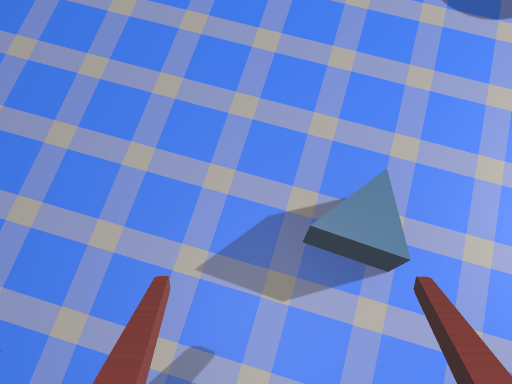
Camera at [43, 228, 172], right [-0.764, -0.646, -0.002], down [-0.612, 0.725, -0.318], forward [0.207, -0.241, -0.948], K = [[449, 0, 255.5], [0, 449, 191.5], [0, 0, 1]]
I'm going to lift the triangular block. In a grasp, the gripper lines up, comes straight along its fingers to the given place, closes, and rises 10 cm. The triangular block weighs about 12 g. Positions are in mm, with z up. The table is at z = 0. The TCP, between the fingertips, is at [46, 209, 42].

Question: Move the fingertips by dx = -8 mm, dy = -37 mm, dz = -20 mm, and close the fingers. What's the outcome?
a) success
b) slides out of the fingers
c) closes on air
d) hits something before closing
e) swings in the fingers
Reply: a

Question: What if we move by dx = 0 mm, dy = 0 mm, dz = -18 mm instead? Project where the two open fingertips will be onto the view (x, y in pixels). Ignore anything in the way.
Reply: [180, 289] and [395, 289]
